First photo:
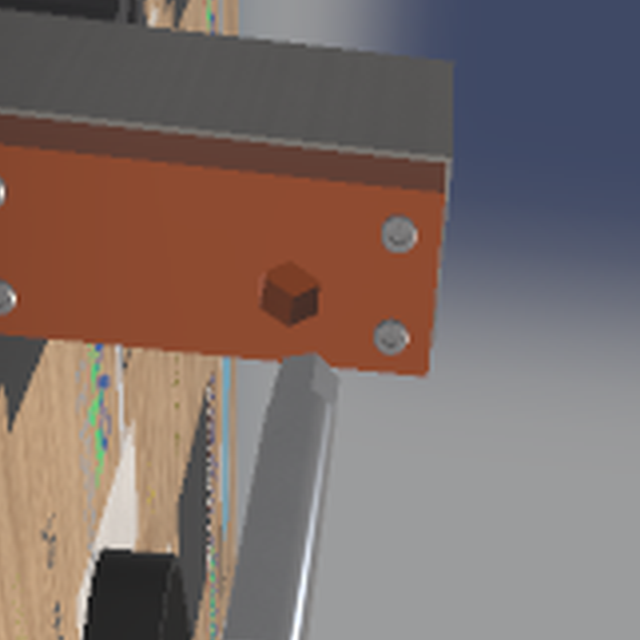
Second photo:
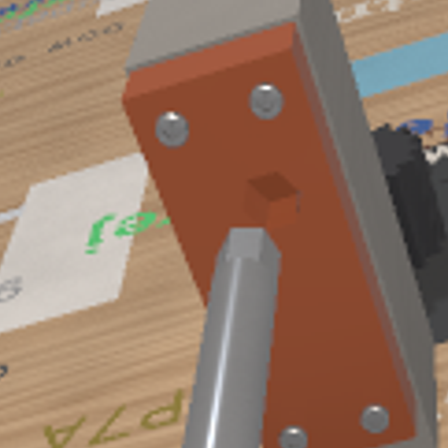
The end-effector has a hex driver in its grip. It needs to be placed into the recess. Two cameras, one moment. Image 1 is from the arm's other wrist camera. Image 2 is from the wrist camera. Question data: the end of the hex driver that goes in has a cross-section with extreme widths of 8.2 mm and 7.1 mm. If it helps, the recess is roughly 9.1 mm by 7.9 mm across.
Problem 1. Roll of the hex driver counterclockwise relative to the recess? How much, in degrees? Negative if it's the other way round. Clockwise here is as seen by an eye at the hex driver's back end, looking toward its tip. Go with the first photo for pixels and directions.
-16
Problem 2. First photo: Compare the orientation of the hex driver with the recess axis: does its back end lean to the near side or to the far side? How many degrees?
0 degrees
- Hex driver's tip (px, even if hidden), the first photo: (306, 380)
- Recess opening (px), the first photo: (288, 294)
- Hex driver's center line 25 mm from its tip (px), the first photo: (289, 485)
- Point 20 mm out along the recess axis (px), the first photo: (275, 361)
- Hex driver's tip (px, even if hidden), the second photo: (249, 252)
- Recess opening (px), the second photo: (271, 201)
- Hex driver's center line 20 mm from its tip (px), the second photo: (238, 326)
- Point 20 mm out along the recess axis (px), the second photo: (262, 265)
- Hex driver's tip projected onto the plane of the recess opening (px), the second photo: (261, 174)
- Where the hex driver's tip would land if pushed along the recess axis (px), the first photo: (320, 297)
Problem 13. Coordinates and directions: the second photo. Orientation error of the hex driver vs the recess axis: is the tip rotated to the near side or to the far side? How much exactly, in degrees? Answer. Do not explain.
0 degrees
